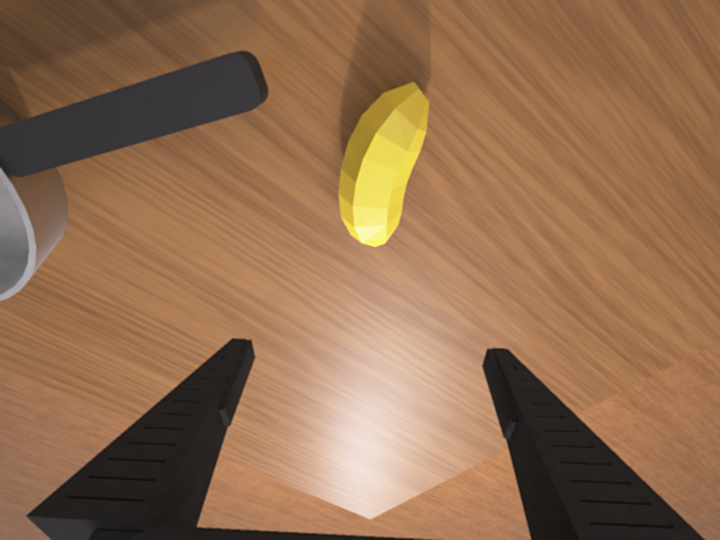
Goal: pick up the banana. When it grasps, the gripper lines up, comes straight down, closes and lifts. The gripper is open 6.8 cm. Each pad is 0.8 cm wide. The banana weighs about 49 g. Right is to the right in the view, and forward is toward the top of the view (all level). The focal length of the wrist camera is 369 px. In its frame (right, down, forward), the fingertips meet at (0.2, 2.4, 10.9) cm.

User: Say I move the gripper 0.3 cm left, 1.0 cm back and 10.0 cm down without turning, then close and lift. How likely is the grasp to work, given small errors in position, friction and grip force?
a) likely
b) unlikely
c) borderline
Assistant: c

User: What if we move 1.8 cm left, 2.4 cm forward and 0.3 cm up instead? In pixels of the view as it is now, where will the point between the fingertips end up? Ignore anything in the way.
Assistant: (298, 291)

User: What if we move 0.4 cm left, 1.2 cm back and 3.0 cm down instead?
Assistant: (359, 315)
